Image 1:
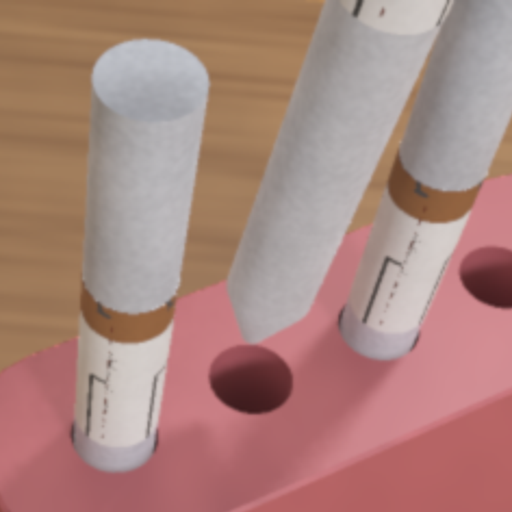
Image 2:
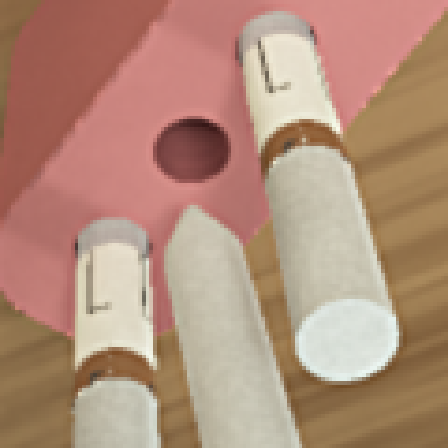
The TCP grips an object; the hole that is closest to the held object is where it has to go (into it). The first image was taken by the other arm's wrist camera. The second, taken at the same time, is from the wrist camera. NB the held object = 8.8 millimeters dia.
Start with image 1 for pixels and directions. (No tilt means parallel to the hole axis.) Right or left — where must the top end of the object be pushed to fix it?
It must be pushed to the left.

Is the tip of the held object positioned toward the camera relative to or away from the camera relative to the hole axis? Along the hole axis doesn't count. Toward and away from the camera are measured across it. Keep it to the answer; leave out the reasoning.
toward

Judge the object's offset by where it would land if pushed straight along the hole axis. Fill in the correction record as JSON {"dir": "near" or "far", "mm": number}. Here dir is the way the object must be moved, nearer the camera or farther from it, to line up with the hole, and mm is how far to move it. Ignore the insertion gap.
{"dir": "far", "mm": 1.7}
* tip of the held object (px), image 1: (251, 335)
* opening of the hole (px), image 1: (251, 378)
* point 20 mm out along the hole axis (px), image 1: (280, 262)
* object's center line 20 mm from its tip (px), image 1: (302, 211)
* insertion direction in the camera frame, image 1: [-0.05, 0.49, 0.87]
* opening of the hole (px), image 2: (192, 151)
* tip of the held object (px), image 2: (191, 213)
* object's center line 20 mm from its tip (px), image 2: (221, 332)
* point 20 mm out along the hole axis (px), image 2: (204, 256)
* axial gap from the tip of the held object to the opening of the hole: 9.8 mm
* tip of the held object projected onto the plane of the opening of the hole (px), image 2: (186, 164)
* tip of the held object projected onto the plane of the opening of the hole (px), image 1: (238, 388)

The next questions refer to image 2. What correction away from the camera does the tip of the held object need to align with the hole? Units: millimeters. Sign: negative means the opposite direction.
-1.8

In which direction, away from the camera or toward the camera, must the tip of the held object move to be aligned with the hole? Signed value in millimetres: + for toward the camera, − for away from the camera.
1.8
